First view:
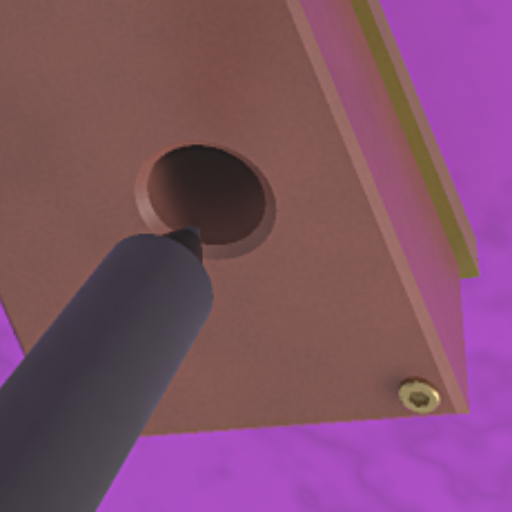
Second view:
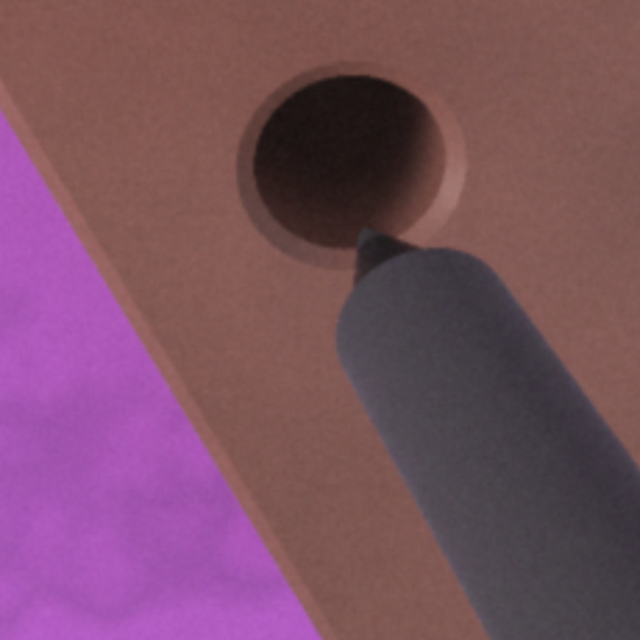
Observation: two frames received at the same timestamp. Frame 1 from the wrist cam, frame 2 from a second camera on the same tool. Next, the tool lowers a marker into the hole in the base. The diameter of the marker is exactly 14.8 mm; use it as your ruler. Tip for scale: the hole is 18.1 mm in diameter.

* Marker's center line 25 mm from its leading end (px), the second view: x=439, y=349
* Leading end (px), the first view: x=195, y=230

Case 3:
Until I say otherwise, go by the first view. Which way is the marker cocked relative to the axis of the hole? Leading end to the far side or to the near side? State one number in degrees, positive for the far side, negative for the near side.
6

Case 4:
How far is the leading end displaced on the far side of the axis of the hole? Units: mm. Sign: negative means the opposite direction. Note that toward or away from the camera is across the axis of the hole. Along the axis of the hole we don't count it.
-3.0

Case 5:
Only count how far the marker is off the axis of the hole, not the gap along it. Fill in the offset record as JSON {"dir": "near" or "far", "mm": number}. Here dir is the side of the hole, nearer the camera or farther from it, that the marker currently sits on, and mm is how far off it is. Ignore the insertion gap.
{"dir": "near", "mm": 3.0}
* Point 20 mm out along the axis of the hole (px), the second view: x=376, y=221
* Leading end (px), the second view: x=367, y=235
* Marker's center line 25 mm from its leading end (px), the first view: x=147, y=299
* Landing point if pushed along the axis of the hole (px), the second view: x=351, y=196
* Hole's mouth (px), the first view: x=203, y=200
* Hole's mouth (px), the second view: x=353, y=166
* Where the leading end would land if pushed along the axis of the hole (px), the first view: x=206, y=184
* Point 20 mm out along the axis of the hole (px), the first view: x=186, y=268

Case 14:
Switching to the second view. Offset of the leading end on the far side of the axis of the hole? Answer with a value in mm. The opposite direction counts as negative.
2.8

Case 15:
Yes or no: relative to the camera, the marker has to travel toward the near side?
Yes

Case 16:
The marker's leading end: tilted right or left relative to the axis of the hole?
Left
